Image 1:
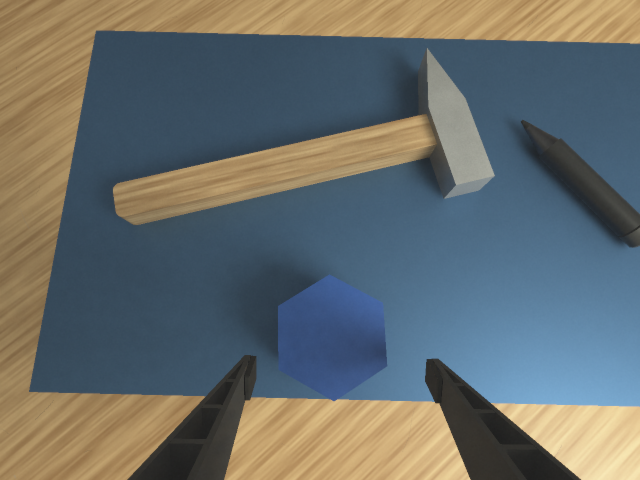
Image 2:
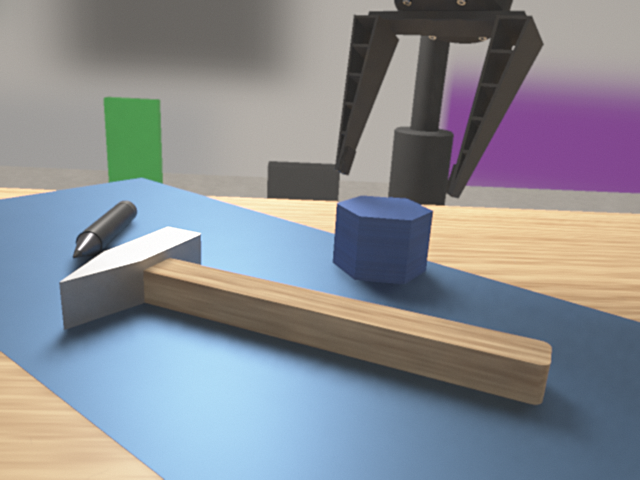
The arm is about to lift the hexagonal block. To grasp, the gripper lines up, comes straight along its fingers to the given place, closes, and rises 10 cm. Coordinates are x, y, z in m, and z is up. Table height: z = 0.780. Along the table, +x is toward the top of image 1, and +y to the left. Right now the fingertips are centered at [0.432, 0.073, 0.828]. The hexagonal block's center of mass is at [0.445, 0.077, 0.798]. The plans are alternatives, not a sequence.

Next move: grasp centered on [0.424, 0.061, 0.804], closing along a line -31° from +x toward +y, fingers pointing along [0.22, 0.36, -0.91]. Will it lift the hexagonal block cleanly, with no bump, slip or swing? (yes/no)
no

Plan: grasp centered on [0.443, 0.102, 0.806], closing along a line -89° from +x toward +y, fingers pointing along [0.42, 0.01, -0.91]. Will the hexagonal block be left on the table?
Yes

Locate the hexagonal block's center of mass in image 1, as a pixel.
[330, 336]

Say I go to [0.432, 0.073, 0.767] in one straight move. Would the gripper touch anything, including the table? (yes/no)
yes

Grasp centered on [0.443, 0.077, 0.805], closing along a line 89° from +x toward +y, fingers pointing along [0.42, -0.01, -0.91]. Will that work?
Yes.

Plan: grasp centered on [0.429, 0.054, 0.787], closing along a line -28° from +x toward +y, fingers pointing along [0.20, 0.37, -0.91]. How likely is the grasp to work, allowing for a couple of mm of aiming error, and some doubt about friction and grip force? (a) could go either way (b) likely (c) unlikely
c
